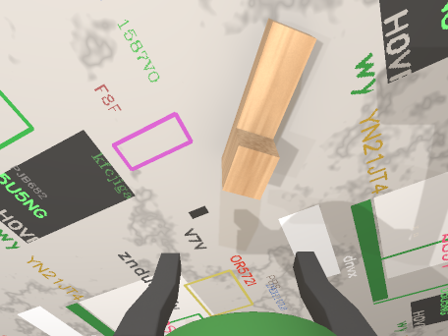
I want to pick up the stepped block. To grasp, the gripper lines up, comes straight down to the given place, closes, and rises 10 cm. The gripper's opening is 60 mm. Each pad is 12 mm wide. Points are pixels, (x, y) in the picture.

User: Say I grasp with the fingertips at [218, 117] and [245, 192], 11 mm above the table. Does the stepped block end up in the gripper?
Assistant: No.
